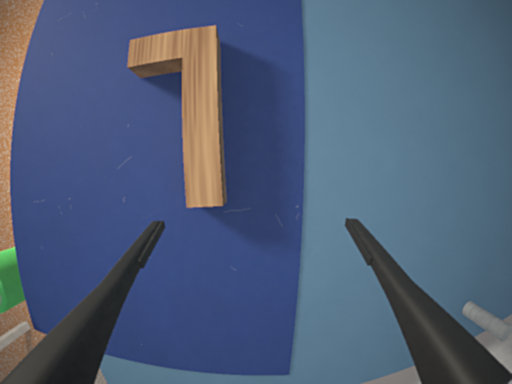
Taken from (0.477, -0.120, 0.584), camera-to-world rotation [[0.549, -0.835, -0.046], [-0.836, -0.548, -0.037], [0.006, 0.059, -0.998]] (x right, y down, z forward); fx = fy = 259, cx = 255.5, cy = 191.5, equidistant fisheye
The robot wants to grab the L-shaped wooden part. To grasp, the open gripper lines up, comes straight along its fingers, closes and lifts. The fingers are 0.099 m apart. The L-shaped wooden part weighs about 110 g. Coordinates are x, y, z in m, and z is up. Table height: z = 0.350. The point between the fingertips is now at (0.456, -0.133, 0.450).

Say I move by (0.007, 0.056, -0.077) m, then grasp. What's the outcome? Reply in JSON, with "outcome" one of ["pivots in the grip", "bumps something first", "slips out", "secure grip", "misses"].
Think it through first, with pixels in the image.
Open fingertips: (148, 164) and (263, 161)
Their height above the table: 0.023 m
Way in: clear.
The fingers overlap it by 0.009 m from their tips.
Width at the pads: 0.029 m
Once gripped, the pads press on it head-on.
Weight: about 110 g
Center of mass: (191, 96)
The pads can hold that.
Answer: {"outcome": "secure grip"}
